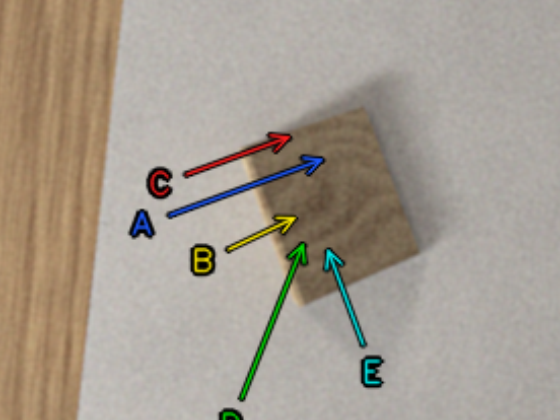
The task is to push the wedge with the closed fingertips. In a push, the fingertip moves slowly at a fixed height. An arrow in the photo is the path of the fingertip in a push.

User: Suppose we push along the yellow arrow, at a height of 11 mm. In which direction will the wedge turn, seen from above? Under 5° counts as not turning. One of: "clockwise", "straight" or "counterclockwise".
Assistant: straight
